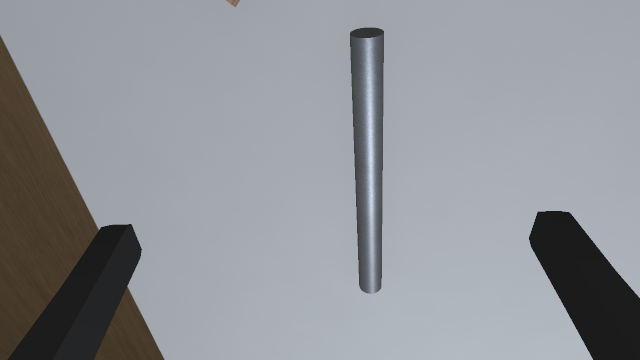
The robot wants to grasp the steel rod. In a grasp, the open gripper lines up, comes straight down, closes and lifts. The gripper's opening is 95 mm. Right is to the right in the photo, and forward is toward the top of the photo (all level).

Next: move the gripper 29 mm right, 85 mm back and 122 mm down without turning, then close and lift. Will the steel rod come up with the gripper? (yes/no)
no

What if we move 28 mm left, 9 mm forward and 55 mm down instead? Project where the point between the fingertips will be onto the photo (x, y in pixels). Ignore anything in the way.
[244, 97]

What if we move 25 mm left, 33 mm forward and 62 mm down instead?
[250, 18]

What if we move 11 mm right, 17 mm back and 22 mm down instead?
[364, 221]

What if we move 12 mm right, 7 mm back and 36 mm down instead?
[368, 170]
